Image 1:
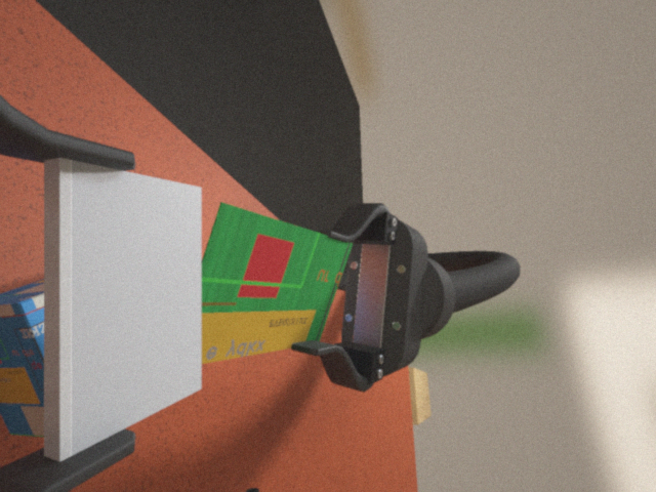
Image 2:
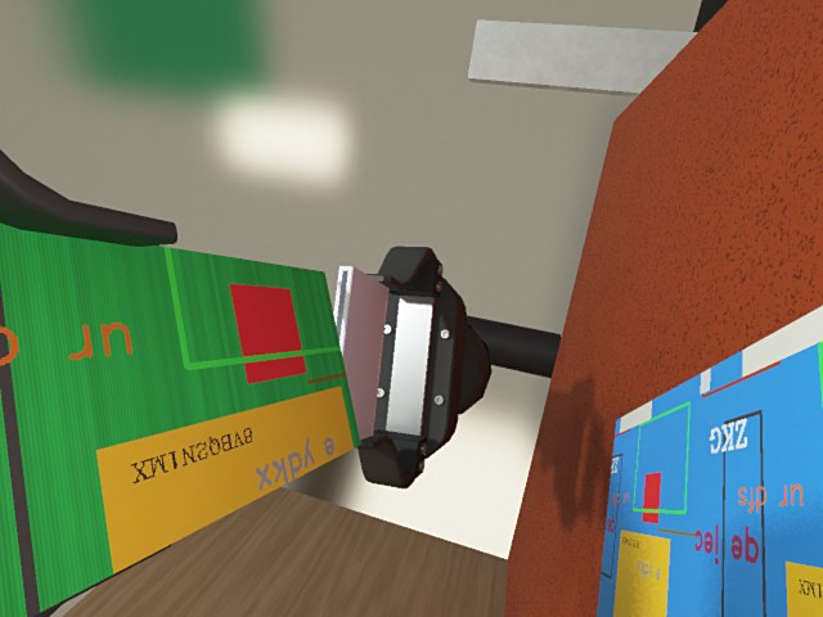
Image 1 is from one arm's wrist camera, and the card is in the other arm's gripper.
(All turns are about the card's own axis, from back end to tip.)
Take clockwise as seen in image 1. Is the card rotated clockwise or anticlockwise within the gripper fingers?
Clockwise
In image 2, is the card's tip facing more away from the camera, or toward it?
Away
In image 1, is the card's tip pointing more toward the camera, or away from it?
Toward
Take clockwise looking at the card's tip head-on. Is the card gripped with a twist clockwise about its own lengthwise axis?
Yes
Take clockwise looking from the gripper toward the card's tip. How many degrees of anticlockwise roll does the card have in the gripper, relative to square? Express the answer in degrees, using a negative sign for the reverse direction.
+15
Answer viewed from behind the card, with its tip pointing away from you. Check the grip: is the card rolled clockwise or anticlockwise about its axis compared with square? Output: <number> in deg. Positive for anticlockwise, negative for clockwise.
+15
